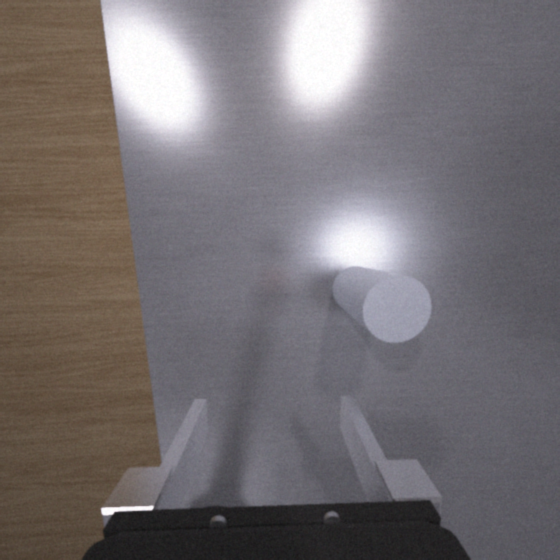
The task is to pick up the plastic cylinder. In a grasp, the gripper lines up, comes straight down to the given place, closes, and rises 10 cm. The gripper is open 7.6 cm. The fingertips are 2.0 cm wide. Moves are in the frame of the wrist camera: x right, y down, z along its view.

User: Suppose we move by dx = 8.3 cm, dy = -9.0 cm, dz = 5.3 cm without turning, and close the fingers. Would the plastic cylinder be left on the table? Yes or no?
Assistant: Yes

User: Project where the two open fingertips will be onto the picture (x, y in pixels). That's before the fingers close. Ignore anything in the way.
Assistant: (333, 263) and (427, 262)

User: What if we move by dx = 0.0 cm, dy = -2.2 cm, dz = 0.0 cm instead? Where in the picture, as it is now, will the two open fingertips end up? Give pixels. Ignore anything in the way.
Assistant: (207, 375) and (340, 373)

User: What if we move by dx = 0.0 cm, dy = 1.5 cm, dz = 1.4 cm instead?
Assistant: (214, 425) and (334, 422)

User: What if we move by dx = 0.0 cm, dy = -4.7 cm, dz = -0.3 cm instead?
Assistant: (205, 333) and (341, 331)

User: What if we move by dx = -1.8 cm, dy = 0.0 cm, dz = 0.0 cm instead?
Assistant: (175, 414) and (309, 411)
